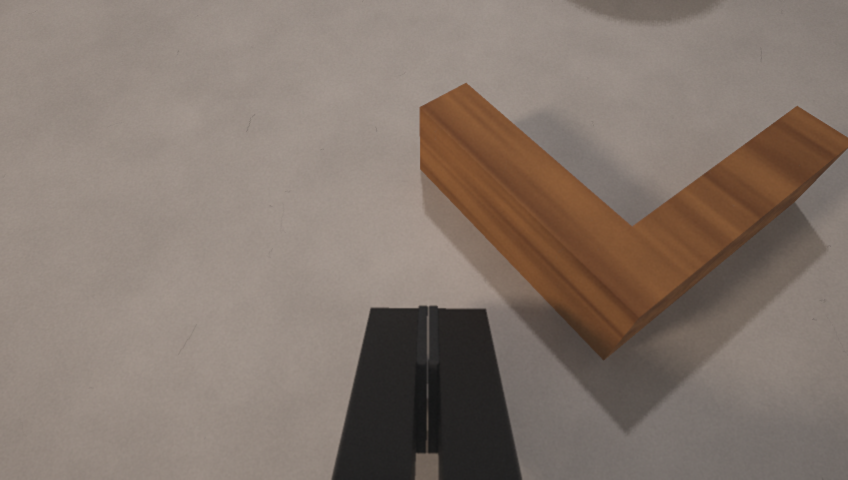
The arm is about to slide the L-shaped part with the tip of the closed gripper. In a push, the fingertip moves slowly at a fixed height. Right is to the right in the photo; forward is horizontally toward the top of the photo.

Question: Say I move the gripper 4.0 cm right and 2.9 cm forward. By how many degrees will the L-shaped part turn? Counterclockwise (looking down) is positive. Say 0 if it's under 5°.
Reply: 0

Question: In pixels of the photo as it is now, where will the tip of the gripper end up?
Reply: (573, 244)

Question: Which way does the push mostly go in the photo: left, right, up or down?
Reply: right

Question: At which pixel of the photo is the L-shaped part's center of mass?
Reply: (619, 212)
